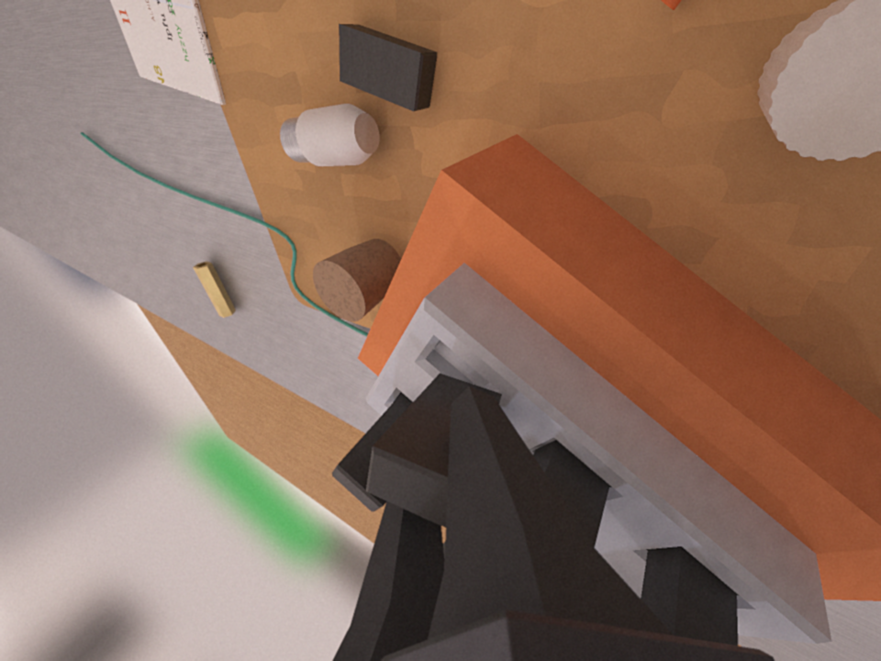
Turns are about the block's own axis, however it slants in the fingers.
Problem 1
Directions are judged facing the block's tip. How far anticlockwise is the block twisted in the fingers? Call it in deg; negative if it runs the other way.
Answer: -26.4
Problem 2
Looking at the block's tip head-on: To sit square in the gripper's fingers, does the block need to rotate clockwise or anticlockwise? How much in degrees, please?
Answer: Anticlockwise, 26.4°
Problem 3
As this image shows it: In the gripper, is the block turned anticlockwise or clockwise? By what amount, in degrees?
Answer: Anticlockwise, 26.4°
